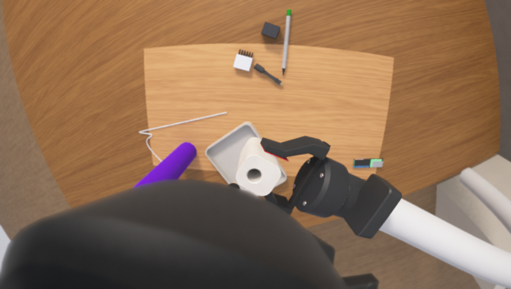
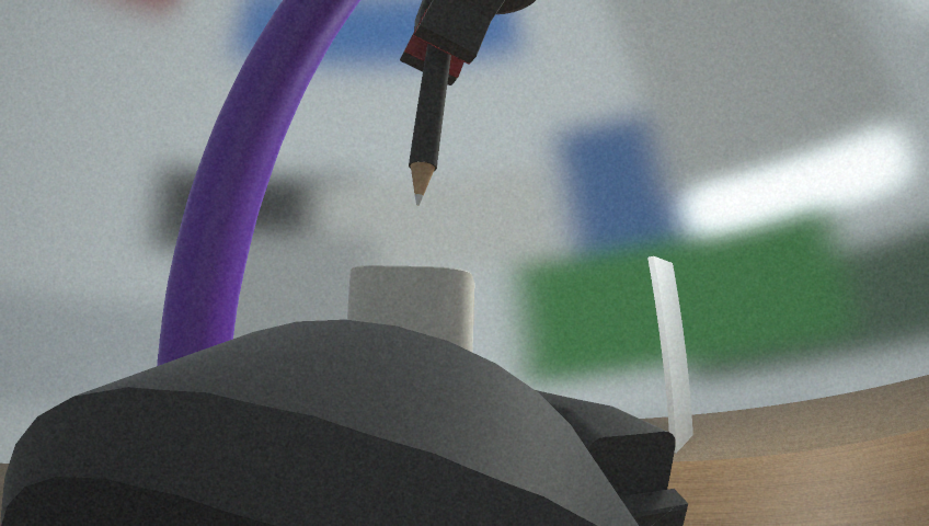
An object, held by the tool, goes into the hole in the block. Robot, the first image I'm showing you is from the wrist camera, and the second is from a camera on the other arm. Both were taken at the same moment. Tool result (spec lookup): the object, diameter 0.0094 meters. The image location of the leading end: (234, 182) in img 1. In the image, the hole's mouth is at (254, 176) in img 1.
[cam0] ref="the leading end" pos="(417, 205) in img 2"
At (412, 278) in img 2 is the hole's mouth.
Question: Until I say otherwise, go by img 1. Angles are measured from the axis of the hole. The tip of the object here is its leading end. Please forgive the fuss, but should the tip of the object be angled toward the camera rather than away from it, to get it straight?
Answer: Yes

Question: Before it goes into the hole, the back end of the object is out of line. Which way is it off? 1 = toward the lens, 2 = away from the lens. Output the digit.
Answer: 1

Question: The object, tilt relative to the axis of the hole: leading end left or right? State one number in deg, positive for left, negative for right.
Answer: 1

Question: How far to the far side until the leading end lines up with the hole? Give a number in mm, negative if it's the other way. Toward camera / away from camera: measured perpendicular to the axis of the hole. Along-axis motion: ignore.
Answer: 4

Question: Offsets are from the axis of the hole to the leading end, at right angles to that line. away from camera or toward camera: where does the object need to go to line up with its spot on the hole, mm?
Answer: away from camera, 4 mm

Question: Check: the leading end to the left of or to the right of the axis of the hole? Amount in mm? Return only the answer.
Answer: 14 mm left

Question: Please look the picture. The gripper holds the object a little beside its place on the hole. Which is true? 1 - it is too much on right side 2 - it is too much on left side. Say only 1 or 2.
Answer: 2
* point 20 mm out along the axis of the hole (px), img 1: (254, 186)
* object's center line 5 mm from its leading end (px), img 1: (234, 185)
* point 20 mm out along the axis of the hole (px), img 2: (416, 208)
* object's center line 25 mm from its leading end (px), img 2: (426, 135)
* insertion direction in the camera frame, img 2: [-0.03, 0.98, -0.18]
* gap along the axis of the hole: 26 mm
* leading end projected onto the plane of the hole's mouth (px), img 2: (413, 285)
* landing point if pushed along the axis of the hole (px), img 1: (237, 169)

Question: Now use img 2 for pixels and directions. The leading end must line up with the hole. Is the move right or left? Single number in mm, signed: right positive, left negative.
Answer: 0
